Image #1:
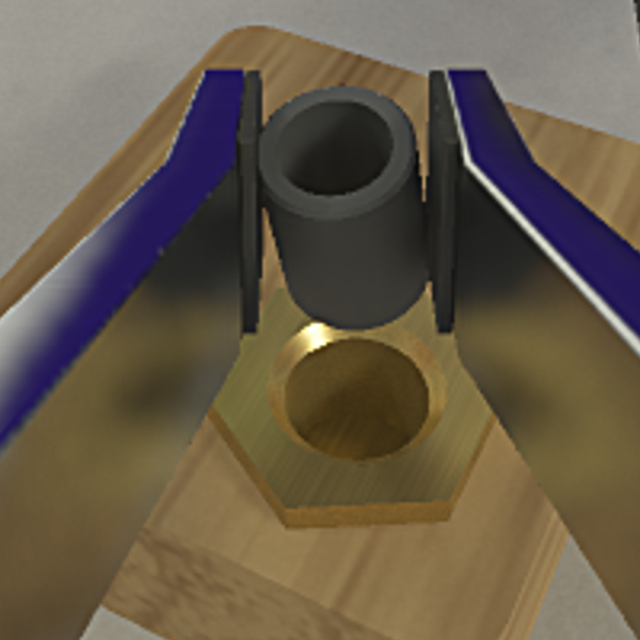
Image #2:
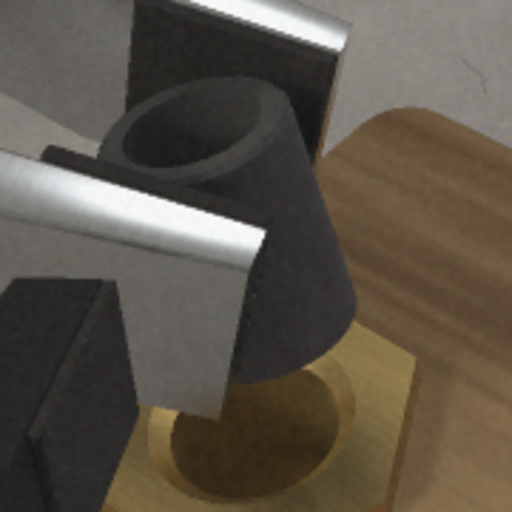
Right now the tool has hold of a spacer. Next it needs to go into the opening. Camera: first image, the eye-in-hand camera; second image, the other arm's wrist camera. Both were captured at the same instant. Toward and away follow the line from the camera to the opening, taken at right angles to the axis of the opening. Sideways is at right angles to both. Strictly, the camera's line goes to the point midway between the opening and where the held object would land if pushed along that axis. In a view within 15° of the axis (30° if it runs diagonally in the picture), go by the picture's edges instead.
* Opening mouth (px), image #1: (356, 386)
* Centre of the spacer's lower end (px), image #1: (357, 264)
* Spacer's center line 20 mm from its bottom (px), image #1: (336, 157)
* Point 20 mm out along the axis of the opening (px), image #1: (360, 268)
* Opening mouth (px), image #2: (252, 416)
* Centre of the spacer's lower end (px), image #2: (270, 321)
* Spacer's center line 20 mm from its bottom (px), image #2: (199, 144)
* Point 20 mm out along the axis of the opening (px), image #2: (212, 284)
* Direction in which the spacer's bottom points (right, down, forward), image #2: [0.17, 0.79, 0.58]
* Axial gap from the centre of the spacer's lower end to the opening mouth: 15.5 mm
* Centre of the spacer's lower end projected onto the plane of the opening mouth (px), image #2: (296, 420)
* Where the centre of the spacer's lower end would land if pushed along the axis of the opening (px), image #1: (355, 354)
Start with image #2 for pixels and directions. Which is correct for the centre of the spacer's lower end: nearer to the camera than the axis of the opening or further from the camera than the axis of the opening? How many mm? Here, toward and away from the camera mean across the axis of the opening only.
Nearer, 2.2 mm
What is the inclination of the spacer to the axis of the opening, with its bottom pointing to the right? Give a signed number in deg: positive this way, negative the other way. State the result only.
5
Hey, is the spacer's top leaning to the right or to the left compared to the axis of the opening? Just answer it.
Left
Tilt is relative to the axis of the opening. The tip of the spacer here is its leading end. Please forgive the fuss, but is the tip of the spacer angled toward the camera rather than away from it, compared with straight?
Yes
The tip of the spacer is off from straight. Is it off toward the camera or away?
toward
